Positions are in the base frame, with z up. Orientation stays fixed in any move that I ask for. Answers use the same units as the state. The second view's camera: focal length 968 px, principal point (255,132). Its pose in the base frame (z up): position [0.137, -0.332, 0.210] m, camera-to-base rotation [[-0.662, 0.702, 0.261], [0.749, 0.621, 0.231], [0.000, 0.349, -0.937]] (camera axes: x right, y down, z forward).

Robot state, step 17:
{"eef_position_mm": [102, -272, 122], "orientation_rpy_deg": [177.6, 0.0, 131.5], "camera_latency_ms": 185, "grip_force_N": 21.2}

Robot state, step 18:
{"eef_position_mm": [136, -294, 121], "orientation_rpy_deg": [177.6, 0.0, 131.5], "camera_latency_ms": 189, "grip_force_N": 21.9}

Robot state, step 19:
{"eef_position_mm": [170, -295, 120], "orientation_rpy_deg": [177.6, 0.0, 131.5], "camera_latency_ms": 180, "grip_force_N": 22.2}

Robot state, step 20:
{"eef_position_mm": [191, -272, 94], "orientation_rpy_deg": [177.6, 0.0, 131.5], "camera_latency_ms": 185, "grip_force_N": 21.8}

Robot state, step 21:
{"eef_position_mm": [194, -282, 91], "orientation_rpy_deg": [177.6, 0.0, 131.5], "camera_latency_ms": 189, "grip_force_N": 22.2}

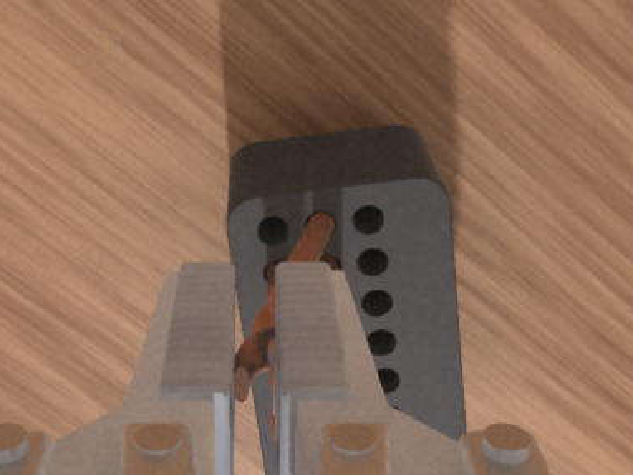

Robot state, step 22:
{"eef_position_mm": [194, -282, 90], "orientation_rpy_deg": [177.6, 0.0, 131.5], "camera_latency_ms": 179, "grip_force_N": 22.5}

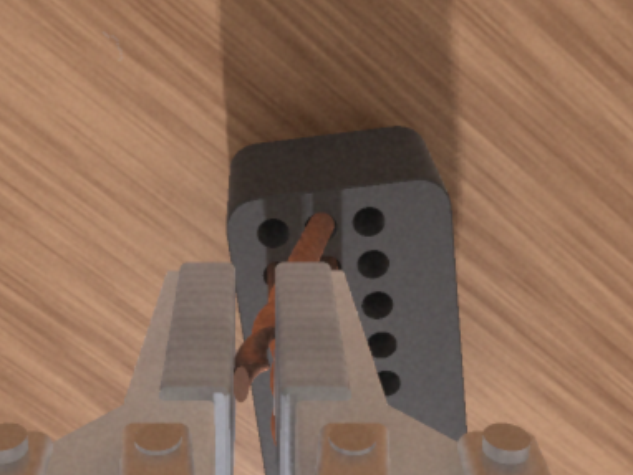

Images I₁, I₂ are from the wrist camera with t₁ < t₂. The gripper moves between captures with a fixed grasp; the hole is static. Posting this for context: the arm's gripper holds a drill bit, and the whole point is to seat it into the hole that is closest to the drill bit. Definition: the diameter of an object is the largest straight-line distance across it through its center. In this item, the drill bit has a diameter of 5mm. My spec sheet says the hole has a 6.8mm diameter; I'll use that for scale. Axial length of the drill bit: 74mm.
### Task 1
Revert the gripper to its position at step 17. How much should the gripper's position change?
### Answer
[-92, 10, 32]
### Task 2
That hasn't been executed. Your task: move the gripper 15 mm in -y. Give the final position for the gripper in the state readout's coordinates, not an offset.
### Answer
[194, -297, 90]
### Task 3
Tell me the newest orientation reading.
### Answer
[177.6, 0.0, 131.5]
